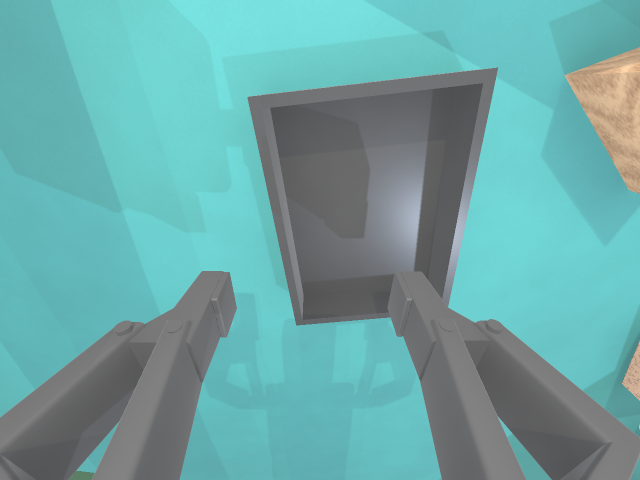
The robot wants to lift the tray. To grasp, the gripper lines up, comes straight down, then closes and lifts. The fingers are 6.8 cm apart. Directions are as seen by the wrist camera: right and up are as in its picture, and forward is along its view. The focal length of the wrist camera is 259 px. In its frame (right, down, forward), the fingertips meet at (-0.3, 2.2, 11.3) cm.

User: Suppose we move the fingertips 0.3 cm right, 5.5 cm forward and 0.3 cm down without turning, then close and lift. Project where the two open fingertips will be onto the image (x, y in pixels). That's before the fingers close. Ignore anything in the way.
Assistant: (267, 279) and (372, 279)

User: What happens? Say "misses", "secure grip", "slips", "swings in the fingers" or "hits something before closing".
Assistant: hits something before closing
